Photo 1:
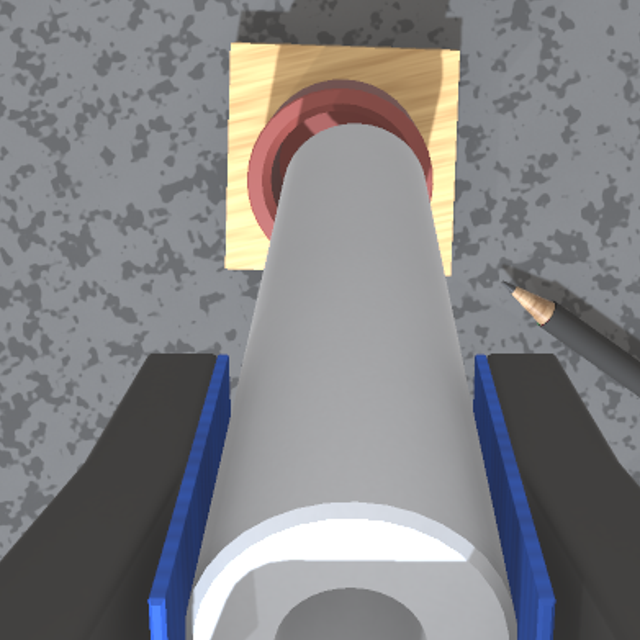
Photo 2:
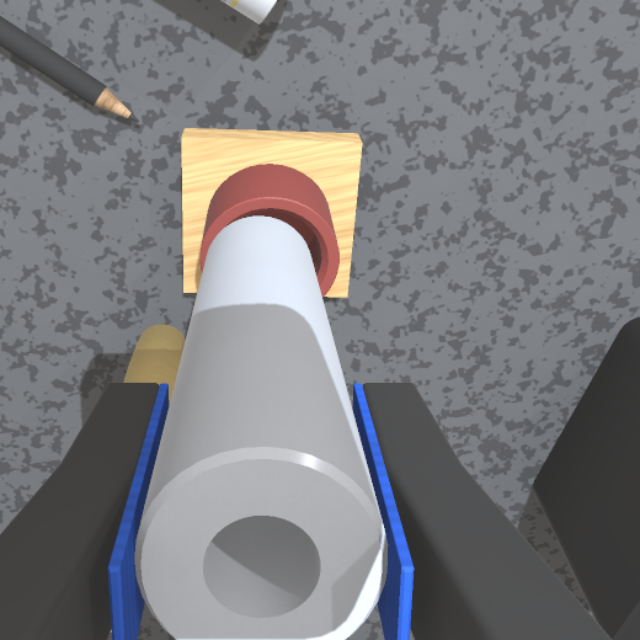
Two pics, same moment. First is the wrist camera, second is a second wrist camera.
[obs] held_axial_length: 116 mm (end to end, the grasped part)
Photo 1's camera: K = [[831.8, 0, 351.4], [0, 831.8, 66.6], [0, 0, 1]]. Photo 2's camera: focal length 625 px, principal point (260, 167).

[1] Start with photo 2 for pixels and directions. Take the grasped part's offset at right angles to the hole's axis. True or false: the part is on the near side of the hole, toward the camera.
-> True
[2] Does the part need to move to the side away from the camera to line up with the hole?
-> Yes
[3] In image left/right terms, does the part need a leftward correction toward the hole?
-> No
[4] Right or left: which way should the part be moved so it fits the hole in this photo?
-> right
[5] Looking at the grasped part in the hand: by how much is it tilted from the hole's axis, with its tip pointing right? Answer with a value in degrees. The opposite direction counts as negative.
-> -1
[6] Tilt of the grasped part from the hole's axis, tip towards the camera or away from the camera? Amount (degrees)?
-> away, 11°
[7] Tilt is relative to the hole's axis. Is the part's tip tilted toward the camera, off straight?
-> No.
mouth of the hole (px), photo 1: (340, 181)
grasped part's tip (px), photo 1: (354, 191)
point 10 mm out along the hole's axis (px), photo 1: (339, 190)
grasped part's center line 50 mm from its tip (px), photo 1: (353, 303)
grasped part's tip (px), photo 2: (258, 267)
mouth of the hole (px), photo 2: (269, 261)
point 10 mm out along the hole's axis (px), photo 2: (270, 277)
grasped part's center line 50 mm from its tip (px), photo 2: (259, 339)
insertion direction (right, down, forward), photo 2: [0.00, -0.36, 0.93]
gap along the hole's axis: 6.1 mm
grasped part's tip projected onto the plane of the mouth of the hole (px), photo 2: (258, 258)
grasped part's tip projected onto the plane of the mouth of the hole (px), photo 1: (354, 186)
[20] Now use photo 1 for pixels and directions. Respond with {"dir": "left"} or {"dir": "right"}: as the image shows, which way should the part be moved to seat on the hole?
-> {"dir": "left"}
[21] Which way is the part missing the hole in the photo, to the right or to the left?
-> It's missing it to the right.
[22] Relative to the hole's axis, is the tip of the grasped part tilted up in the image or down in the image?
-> up
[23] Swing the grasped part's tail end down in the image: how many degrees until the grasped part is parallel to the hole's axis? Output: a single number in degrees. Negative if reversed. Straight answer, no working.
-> -11
